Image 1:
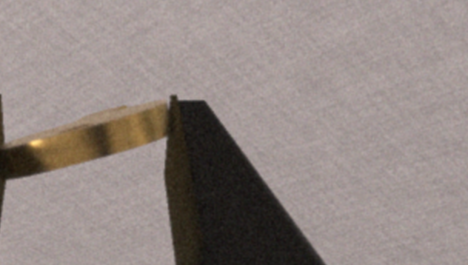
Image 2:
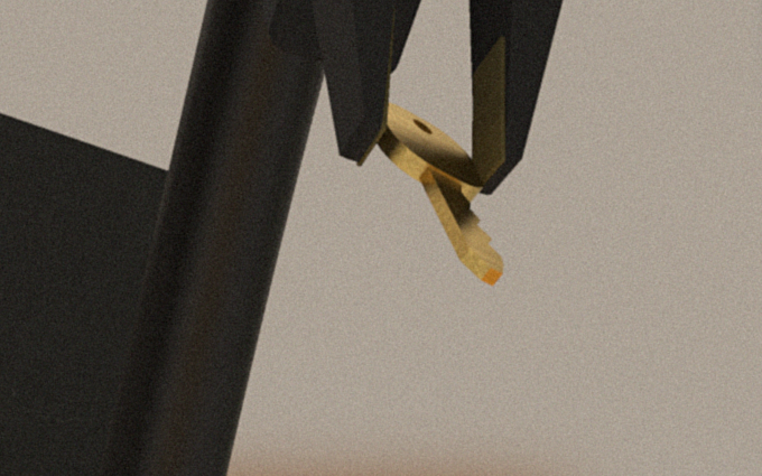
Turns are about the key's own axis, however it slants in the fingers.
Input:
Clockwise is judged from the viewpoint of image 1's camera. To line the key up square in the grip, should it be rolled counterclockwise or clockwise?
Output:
Clockwise
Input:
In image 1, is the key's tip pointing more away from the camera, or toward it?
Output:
Away
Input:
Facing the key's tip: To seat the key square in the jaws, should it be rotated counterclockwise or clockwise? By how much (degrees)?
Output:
Counterclockwise, 16°
